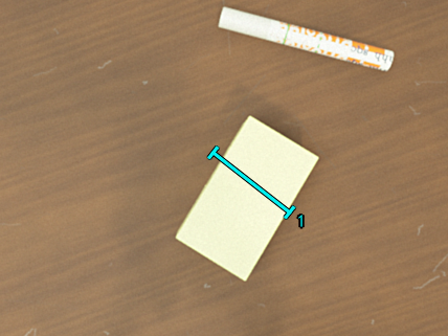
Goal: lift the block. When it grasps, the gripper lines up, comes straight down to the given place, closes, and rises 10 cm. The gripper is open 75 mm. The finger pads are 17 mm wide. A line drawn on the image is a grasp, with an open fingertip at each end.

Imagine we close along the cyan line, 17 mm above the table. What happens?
It's held firmly, and lifts cleanly.
